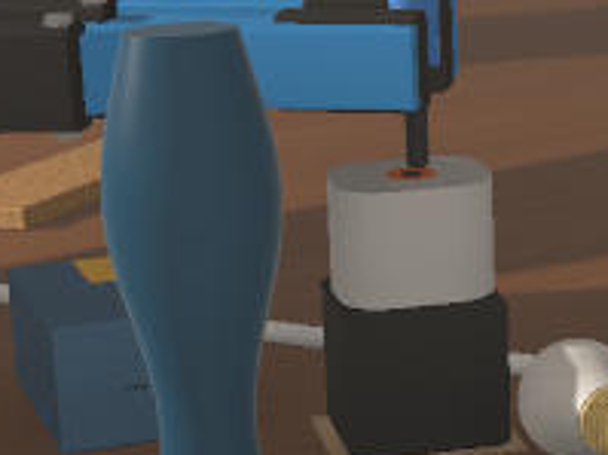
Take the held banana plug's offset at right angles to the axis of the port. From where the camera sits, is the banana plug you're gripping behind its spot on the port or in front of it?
Behind
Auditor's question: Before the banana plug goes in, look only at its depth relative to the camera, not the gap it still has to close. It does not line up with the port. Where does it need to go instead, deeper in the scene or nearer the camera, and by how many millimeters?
Nearer the camera, 3.4 mm
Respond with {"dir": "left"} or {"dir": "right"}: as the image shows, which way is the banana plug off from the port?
{"dir": "right"}
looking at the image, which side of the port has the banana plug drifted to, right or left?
right
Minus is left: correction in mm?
-1.2 mm
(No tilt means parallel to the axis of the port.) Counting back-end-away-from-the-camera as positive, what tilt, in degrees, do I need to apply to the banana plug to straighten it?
-7 degrees
